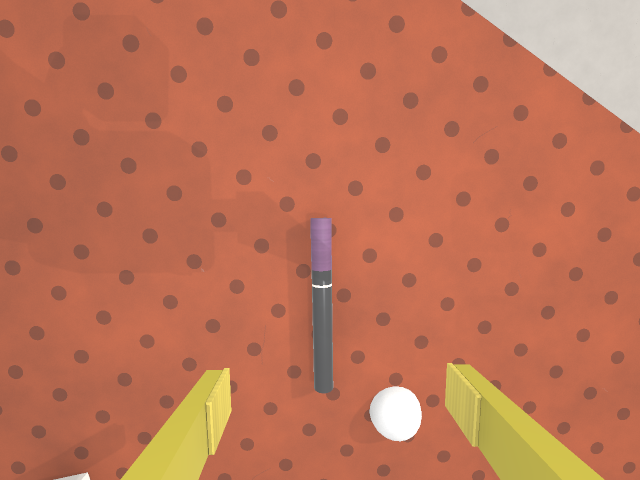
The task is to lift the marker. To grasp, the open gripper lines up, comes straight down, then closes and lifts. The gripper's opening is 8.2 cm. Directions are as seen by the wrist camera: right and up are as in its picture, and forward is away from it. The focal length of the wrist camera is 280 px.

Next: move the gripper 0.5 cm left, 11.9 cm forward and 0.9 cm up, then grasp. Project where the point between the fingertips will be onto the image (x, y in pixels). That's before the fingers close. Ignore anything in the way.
(323, 298)

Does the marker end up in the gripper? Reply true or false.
true

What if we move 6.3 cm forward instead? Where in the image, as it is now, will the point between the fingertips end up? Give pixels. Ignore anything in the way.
(332, 332)

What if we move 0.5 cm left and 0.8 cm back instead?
(325, 399)
